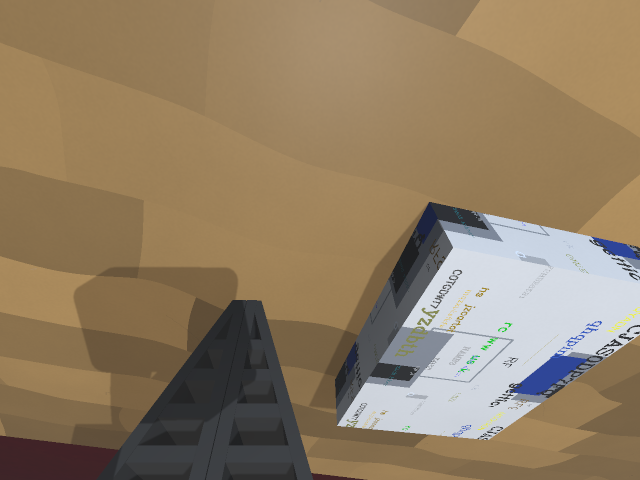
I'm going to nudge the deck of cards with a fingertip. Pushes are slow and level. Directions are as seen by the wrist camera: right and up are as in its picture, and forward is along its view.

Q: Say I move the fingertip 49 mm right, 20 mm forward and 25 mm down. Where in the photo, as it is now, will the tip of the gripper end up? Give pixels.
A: (390, 369)

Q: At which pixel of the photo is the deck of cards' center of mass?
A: (465, 349)

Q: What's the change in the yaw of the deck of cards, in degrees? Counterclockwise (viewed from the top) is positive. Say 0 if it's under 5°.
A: 20
